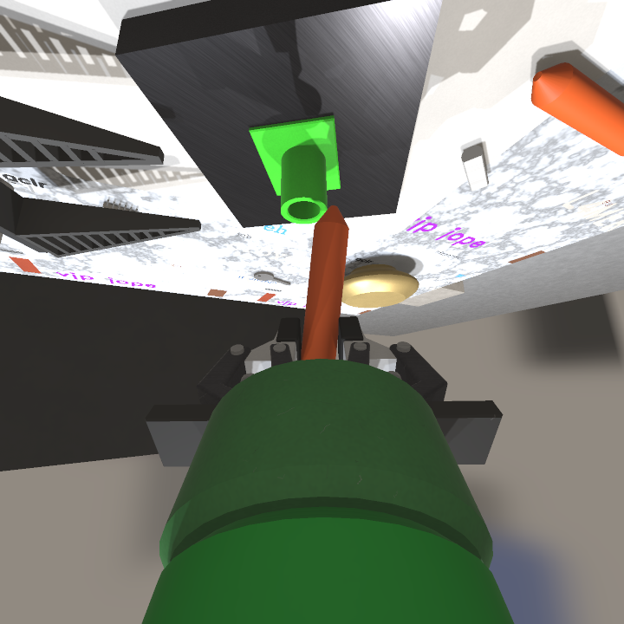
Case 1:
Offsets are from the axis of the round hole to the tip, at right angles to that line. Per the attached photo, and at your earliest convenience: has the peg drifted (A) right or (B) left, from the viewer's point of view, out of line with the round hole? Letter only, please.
A
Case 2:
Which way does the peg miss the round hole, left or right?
right
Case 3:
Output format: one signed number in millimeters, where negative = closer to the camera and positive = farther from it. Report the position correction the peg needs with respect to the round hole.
11
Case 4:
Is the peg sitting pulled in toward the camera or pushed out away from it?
Pulled in toward the camera, 11 mm.
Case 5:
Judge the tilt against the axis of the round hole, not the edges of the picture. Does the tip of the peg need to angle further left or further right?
Further left
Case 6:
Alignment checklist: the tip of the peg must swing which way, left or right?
left
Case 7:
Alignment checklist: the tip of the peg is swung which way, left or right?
right
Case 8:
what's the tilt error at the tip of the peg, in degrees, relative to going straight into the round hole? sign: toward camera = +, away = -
+13°
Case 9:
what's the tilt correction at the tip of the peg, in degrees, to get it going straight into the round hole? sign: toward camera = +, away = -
-13°
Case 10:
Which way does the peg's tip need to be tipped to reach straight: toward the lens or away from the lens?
Away from the lens, by 13°.
